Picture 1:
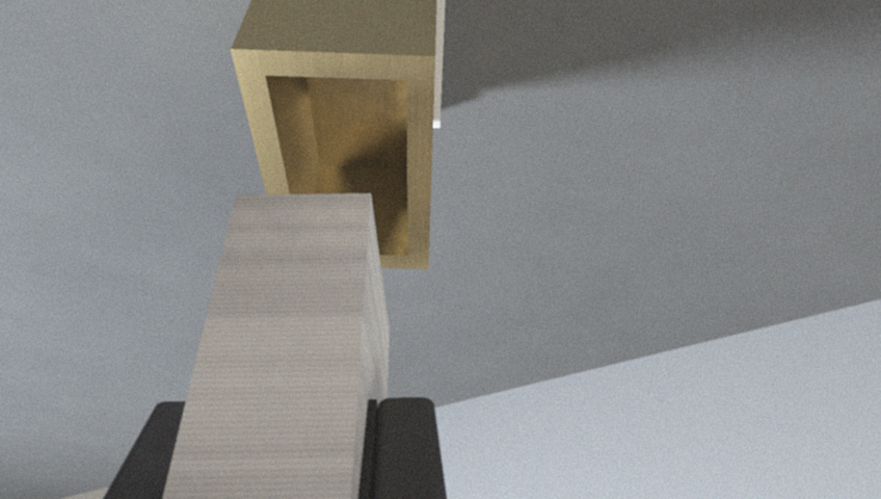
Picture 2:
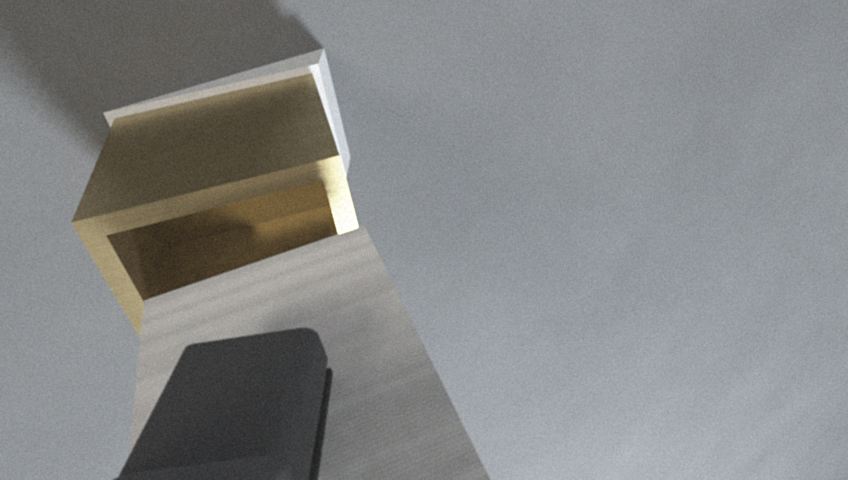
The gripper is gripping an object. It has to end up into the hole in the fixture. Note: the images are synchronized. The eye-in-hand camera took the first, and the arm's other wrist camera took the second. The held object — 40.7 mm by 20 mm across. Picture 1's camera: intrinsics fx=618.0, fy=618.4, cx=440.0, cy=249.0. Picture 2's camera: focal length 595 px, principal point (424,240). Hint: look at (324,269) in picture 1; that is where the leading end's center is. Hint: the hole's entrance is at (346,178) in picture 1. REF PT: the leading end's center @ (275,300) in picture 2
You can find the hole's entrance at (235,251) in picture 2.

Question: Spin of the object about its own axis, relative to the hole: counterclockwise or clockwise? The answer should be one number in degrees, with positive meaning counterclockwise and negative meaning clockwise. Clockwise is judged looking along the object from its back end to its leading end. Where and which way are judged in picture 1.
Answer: 2
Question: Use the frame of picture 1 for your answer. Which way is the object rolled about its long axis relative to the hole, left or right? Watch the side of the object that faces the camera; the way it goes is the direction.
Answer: left
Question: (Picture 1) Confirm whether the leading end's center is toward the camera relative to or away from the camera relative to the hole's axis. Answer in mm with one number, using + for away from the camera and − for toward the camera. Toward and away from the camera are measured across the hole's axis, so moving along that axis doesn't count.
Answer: 7.1
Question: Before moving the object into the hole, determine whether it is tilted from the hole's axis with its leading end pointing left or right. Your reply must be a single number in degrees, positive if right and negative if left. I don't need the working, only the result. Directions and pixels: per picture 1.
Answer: -2
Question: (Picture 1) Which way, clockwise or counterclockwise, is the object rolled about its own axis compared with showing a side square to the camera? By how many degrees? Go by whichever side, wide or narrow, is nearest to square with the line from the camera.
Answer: 12° counterclockwise
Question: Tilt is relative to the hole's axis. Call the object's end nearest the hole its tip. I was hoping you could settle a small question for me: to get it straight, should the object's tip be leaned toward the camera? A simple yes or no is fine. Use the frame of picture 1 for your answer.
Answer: No
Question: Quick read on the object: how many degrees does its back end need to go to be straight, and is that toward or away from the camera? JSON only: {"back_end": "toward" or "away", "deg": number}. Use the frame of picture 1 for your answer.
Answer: {"back_end": "toward", "deg": 4}
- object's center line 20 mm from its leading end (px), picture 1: (312,375)
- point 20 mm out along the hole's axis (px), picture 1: (333,262)
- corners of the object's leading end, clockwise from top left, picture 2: (149,299), (360,227), (382,301), (192,371)
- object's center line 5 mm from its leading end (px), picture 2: (278,316)
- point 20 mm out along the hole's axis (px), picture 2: (235,312)
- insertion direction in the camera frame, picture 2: [-0.26, -0.55, 0.80]
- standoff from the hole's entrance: 16.2 mm
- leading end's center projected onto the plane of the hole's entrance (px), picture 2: (270,253)
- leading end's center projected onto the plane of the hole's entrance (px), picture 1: (335,203)
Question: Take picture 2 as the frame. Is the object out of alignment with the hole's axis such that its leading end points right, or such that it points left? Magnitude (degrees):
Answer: 4° left
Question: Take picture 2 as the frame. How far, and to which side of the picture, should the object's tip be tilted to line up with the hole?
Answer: 4° to the right
